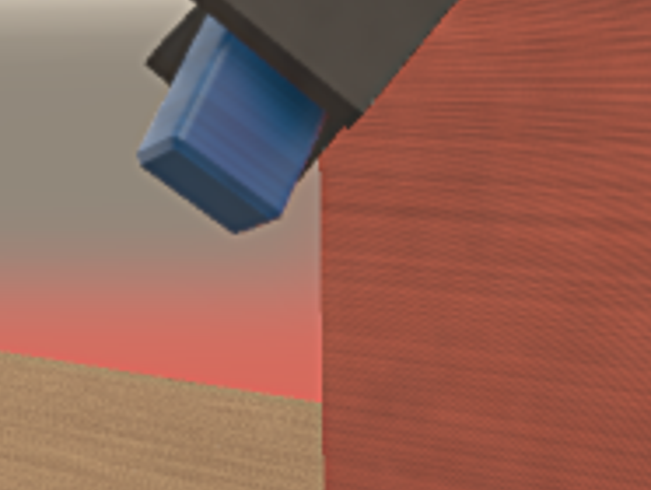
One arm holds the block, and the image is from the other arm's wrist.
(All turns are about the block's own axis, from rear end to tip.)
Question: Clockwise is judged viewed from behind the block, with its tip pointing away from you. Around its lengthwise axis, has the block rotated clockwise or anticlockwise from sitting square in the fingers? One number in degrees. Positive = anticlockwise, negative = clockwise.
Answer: 14.2
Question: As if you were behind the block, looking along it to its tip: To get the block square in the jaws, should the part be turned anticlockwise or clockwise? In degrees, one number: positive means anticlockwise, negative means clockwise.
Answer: -14.2
